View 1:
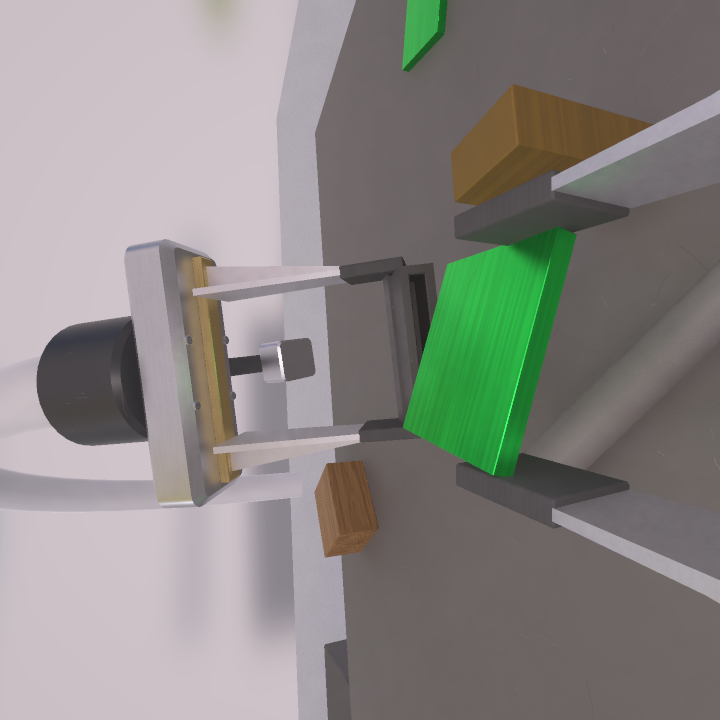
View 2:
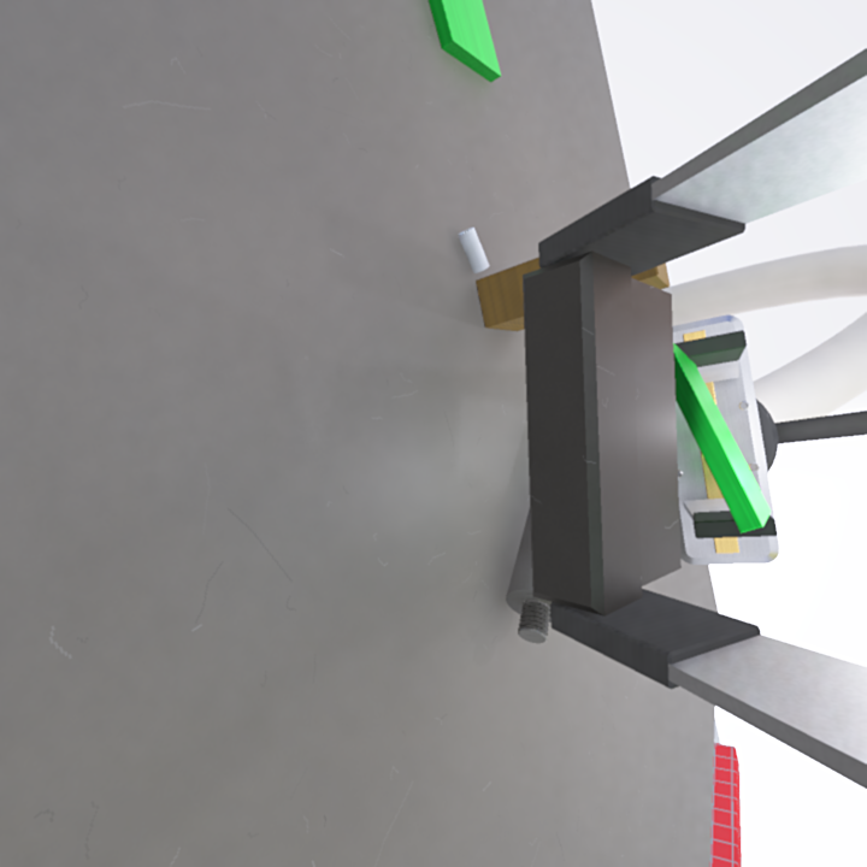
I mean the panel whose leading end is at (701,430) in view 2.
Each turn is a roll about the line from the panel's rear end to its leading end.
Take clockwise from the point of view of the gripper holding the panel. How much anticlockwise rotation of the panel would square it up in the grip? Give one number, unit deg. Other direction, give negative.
16
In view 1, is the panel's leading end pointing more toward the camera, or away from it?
Away
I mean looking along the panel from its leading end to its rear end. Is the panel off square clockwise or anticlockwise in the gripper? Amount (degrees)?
Anticlockwise, 16 degrees
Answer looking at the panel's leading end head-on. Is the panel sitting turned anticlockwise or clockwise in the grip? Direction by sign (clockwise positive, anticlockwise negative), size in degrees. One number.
-16
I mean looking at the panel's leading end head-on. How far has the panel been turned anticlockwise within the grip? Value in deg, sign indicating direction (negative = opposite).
16
